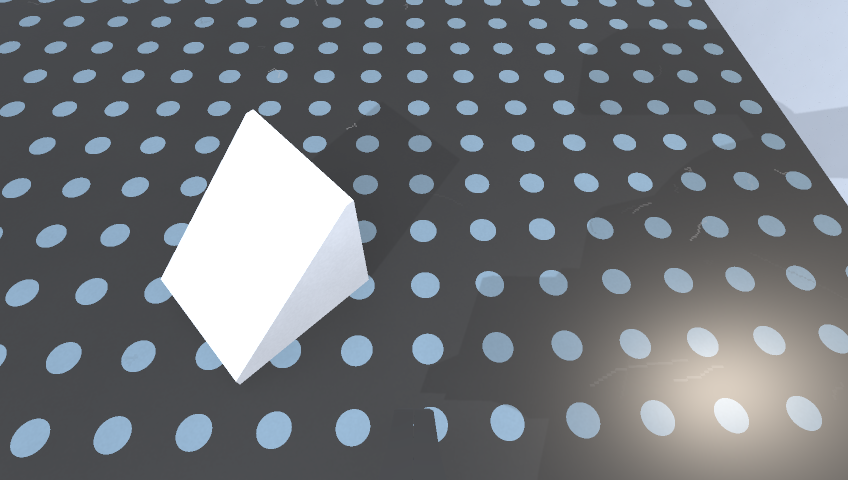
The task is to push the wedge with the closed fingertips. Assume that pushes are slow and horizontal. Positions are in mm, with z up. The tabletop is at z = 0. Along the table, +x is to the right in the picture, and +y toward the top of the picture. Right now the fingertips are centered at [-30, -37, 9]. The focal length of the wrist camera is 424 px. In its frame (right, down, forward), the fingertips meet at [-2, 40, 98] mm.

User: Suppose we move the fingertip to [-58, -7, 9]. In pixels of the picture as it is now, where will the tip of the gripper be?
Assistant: [307, 291]

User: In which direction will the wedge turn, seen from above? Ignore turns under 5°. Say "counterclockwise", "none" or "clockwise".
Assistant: none

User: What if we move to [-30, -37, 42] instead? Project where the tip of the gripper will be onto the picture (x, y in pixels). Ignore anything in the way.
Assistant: [414, 378]

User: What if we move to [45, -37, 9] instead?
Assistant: [736, 415]
